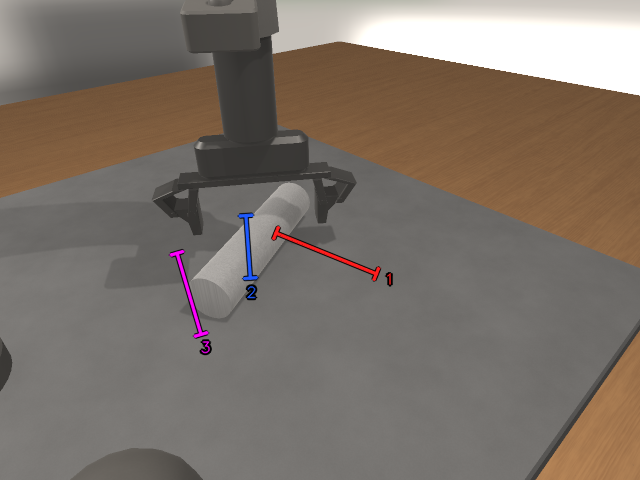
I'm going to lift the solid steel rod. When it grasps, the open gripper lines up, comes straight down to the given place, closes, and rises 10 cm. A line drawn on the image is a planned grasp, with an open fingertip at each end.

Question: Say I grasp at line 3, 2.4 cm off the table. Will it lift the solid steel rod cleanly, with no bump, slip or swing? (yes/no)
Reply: no
